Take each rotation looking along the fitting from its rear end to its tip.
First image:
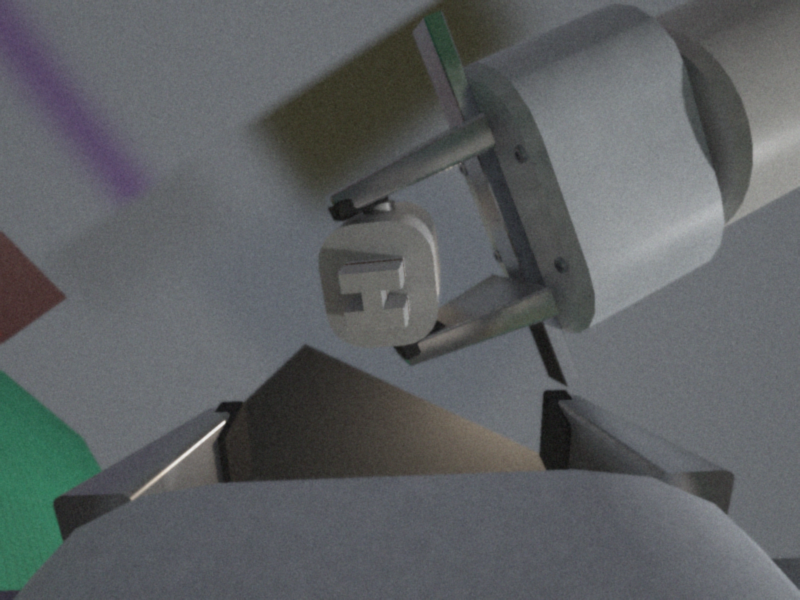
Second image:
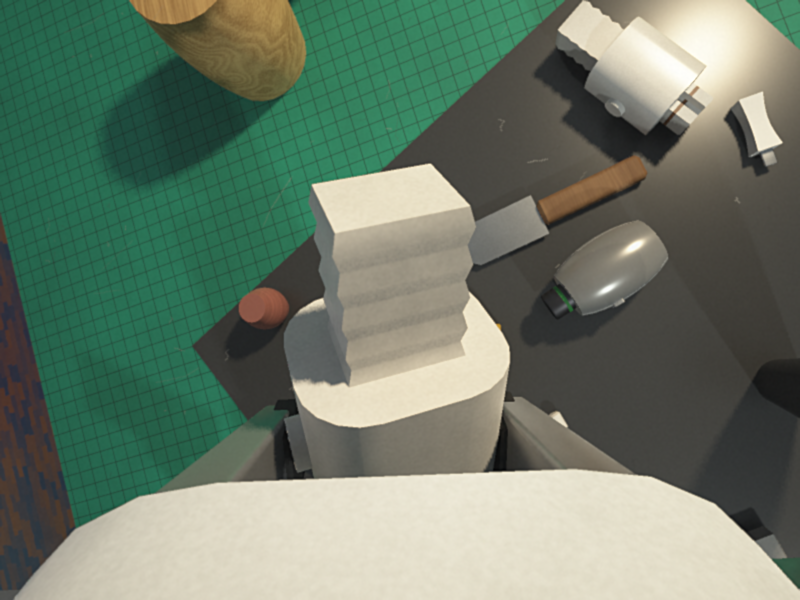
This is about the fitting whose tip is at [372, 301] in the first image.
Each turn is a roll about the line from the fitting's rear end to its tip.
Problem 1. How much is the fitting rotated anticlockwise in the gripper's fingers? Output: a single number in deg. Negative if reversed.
17.3
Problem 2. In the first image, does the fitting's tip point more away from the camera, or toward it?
toward
